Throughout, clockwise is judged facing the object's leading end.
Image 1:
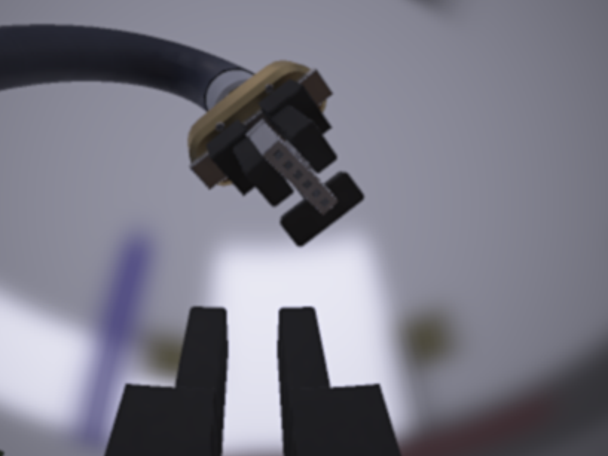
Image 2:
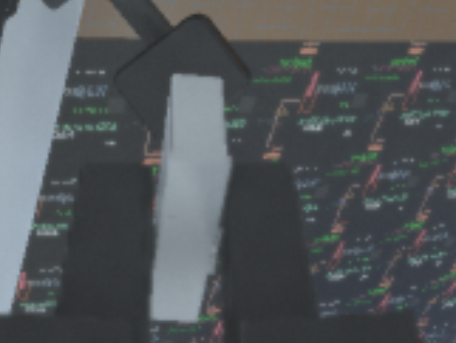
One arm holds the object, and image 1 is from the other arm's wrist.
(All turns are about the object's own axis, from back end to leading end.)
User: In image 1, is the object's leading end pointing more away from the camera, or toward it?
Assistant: Toward
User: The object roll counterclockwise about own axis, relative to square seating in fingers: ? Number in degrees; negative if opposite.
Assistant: 6
